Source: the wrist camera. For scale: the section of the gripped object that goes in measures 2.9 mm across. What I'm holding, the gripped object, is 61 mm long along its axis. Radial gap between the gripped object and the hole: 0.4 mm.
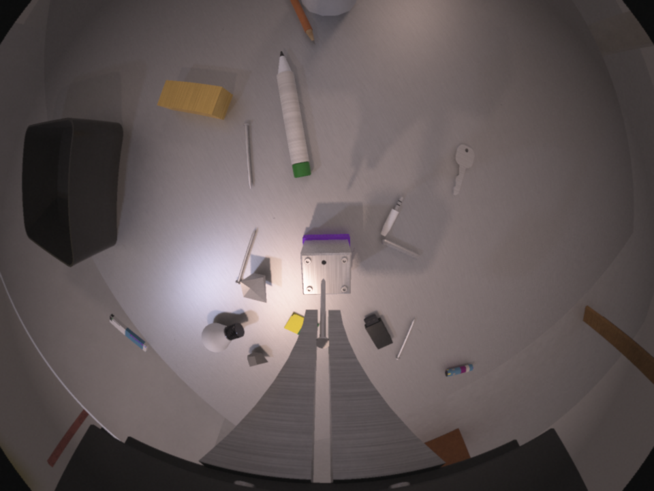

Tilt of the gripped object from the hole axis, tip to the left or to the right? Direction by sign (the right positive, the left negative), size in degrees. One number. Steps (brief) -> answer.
Tip at [323, 278]
50 mm back along its center line: [322, 328]
If it were straight, that would be at [321, 324]
The difference has a component of 1.9 px to the right
At about 2.14 px/mm, that's 1.9 / 2.14 = 0.9 mm
Its back end leans asin(0.9 / 50) = 1° that way, so its tip points to the left
Final answer: -1
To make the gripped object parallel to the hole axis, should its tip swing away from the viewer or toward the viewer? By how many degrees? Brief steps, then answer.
If it were straight, the gripped object would be seen about 25° from end-on
It's seen about 28° from end-on
Its back end leans 28 - 25 = 3° away from the viewer, so its tip points toward the viewer
Final answer: Away, 3°
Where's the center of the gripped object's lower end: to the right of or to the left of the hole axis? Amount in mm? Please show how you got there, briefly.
Tip at [323, 278], hole at [323, 262]
Gap along the axis ≈ 25.7 mm
Pushed straight in, it lands at [324, 264]
Its miss has a component of 0.3 px to the right
Scale that way ≈ 1.33 px/mm
Offset = 0.3 / 1.33 = 0.2 mm
Final answer: Right, 0.2 mm
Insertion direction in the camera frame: [0.01, -0.30, 0.95]
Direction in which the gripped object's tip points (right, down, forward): [-0.01, -0.34, 0.94]
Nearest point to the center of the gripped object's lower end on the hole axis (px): [323, 276]
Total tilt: 3°
